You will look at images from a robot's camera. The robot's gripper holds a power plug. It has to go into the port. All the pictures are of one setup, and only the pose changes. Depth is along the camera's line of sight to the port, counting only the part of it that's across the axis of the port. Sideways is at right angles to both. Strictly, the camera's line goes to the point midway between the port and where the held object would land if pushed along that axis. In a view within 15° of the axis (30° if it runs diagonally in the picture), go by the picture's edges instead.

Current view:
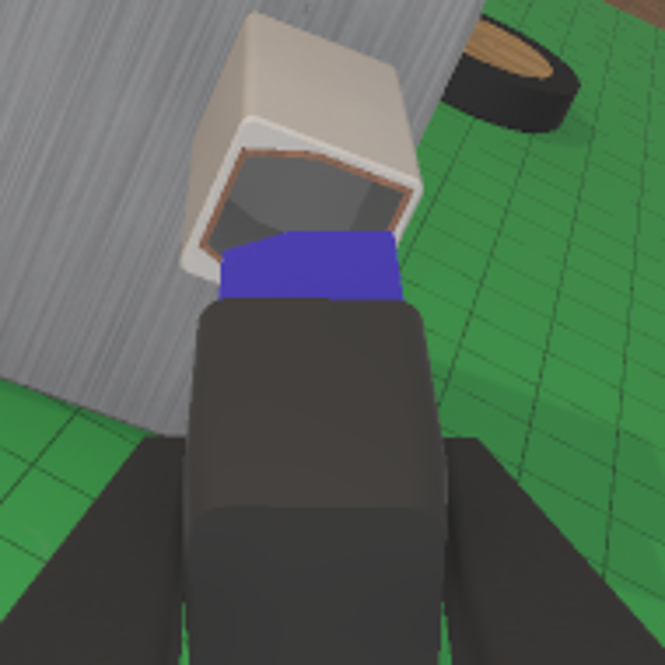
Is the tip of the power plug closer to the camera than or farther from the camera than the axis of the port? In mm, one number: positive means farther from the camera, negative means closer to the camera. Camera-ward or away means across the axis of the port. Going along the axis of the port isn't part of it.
0.1

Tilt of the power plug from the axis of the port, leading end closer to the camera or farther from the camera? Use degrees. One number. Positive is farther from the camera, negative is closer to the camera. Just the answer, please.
-1

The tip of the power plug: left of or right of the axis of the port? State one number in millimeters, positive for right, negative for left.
0.2

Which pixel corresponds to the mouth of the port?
(300, 228)

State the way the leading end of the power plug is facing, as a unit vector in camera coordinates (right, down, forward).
[0.00, -0.32, 0.95]

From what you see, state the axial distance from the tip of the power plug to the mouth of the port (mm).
14.0

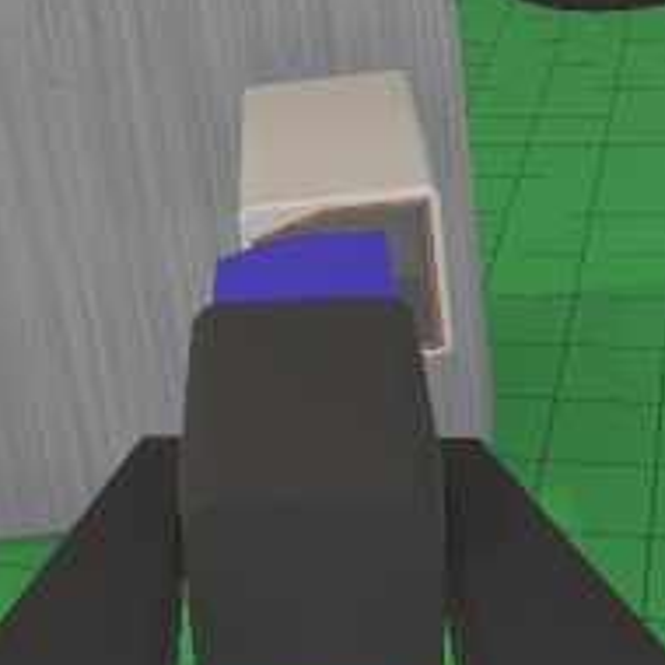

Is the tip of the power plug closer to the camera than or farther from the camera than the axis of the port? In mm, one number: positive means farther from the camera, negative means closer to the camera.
-3.4

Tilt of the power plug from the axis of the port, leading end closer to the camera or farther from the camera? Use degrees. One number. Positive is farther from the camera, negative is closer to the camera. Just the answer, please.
0

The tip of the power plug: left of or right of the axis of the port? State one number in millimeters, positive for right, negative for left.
-4.2

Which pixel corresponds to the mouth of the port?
(348, 283)

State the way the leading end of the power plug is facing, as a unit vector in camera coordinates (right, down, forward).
[0.00, -0.29, 0.96]

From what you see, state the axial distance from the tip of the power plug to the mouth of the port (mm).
9.7

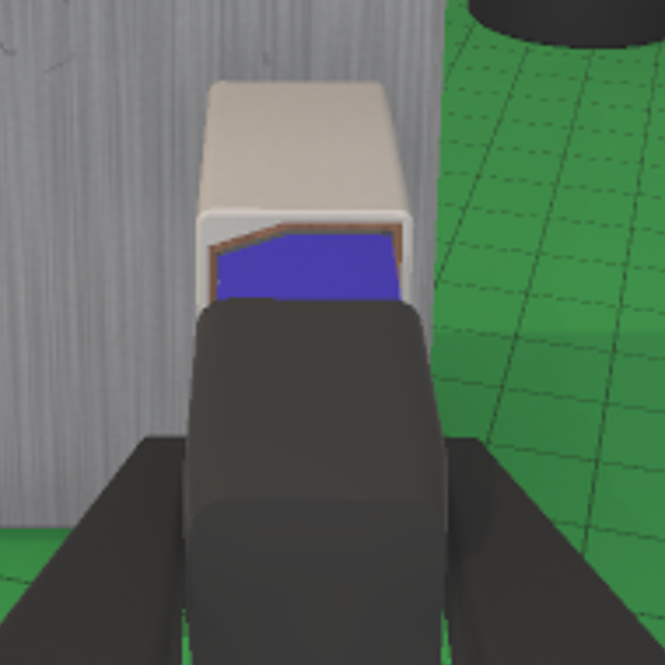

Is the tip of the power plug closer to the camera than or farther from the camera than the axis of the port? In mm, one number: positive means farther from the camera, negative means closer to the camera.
0.0

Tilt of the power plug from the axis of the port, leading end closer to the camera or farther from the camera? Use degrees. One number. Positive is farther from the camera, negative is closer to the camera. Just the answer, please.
0

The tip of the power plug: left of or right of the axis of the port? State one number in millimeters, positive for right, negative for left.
0.0

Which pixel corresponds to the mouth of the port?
(304, 303)

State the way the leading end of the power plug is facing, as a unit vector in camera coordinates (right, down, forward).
[0.00, -0.29, 0.96]

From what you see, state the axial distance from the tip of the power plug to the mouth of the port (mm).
0.1

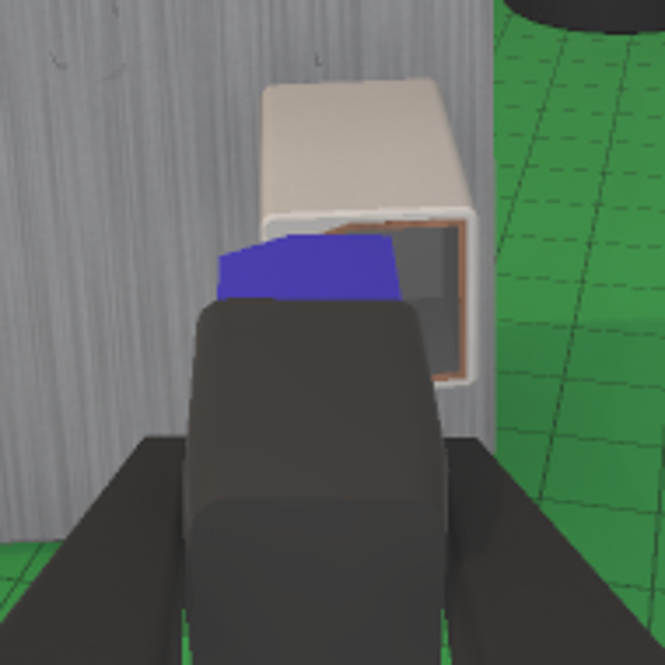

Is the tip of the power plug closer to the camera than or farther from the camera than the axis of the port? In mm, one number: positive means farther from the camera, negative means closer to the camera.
-0.5

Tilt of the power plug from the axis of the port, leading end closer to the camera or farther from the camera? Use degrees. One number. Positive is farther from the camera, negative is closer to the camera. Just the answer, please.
0

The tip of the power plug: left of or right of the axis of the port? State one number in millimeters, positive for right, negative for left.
-5.8

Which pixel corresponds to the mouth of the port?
(371, 303)

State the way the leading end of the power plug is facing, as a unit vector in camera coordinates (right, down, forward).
[0.00, -0.29, 0.96]

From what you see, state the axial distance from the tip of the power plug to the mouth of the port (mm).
0.1

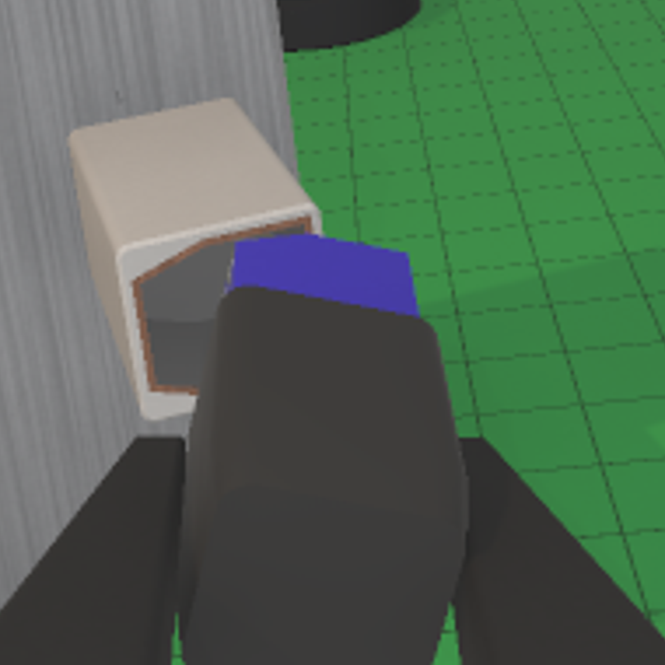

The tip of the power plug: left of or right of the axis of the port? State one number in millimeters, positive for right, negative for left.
6.2

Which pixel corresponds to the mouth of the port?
(231, 315)

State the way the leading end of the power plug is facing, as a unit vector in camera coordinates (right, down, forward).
[0.00, -0.29, 0.96]

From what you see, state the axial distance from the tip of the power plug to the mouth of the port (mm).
5.0

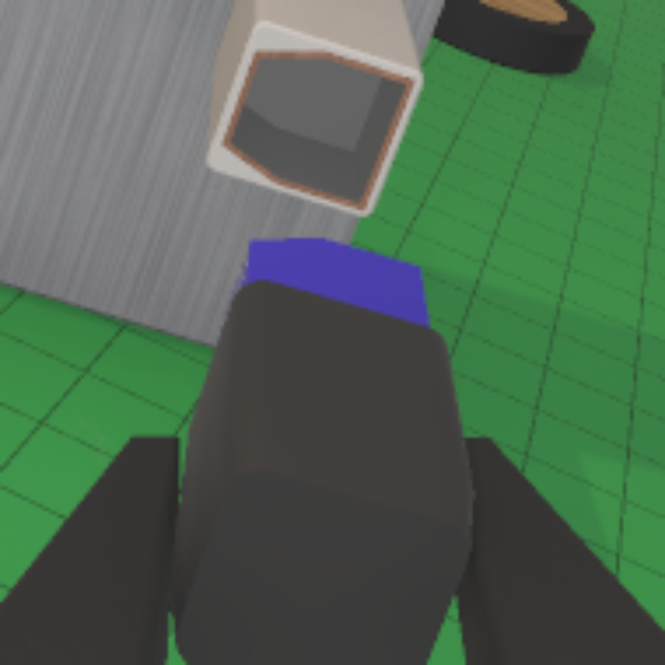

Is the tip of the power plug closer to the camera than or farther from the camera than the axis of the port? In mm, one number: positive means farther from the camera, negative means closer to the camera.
5.2

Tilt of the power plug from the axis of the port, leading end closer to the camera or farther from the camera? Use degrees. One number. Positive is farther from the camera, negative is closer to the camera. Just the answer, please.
1

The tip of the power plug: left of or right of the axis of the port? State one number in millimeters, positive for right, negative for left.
-1.1

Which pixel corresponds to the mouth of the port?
(314, 122)

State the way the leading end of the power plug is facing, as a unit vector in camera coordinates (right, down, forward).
[0.02, -0.27, 0.96]

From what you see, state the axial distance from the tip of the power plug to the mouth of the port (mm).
30.1

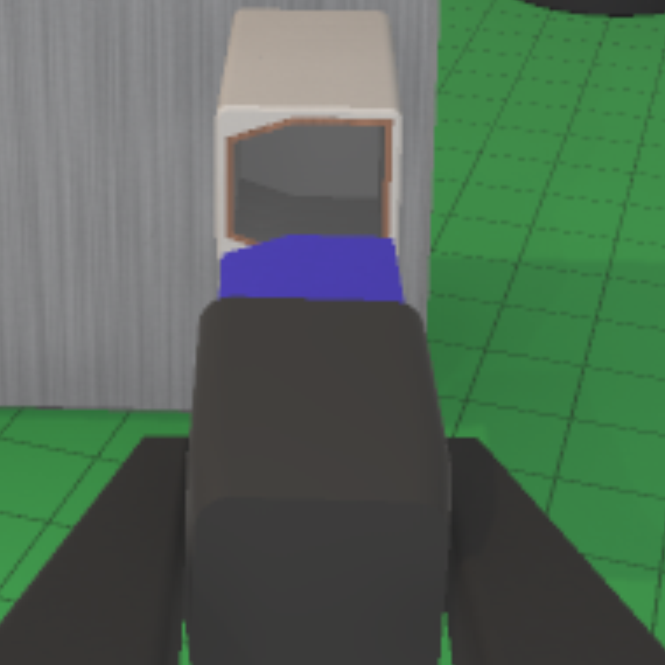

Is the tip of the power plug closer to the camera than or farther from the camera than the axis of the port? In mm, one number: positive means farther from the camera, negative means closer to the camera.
0.1

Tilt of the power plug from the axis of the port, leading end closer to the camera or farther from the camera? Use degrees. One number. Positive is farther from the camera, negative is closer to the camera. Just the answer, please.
0

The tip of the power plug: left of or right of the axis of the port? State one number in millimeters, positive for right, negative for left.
0.0

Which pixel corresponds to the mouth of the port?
(307, 189)

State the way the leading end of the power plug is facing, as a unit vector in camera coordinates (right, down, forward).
[0.00, -0.29, 0.96]

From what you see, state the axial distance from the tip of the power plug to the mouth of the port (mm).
23.7

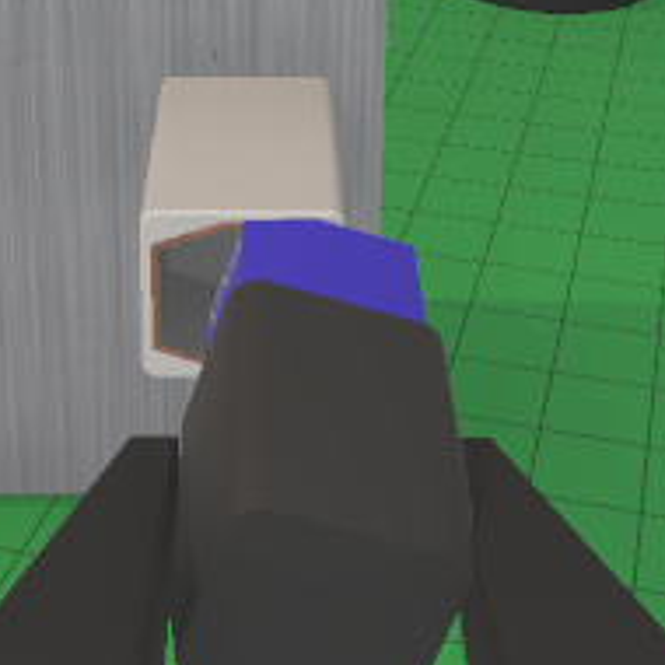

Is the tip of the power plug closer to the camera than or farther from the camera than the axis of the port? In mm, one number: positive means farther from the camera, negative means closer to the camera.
-5.5

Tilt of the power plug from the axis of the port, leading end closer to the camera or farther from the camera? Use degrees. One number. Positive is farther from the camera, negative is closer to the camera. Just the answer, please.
-3

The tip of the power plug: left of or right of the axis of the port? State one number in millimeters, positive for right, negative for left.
5.9

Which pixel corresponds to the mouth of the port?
(242, 297)

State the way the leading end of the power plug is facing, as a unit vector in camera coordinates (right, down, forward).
[0.00, -0.37, 0.93]

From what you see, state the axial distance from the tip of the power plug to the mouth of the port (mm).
7.5
